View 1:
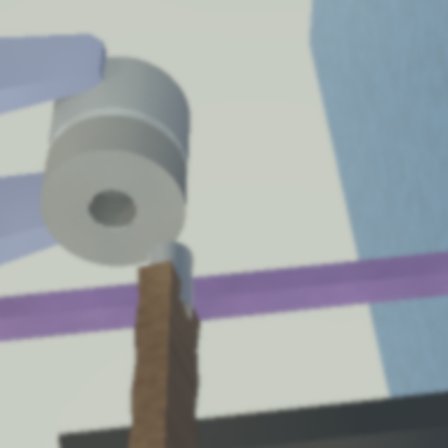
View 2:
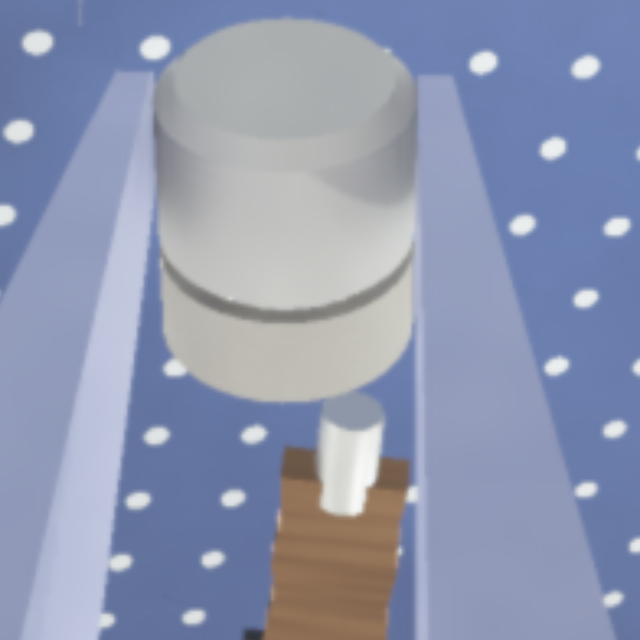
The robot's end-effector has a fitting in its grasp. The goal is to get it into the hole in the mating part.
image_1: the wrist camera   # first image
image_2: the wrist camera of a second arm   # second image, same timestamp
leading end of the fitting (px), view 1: (171, 256)
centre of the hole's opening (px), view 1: (113, 210)
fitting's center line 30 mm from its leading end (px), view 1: (164, 437)
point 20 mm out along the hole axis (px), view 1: (104, 305)
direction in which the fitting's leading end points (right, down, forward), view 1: [0.00, -0.82, 0.57]
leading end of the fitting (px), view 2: (353, 411)
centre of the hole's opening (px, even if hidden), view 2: (288, 320)
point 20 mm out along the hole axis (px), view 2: (290, 499)
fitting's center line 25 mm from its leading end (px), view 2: (328, 609)
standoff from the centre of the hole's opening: 19 mm
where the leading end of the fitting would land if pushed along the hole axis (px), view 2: (354, 242)
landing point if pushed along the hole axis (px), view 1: (176, 165)

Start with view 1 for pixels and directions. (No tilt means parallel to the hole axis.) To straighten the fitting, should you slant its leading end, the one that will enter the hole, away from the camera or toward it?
away

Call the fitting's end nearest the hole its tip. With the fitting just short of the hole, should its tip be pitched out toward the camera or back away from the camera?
Back away from the camera

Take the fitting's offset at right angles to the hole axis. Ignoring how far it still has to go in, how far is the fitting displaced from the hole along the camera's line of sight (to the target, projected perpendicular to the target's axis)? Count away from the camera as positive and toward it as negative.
-9 mm

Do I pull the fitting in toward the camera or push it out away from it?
Push it out away from the camera, 9 mm.

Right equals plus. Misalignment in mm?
8 mm
